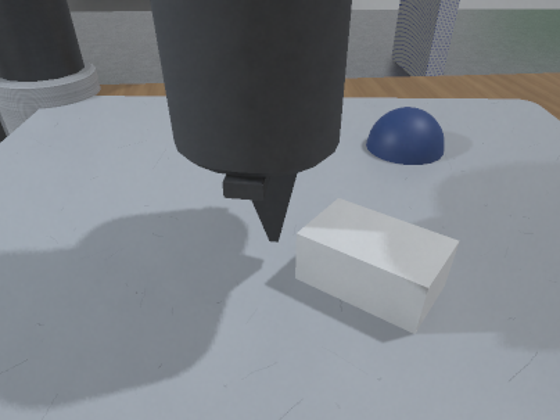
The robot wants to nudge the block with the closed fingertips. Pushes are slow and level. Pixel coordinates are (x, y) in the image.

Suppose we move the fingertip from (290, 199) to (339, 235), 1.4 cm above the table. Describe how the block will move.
It slides along with almost no turn.

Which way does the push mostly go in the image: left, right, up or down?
right
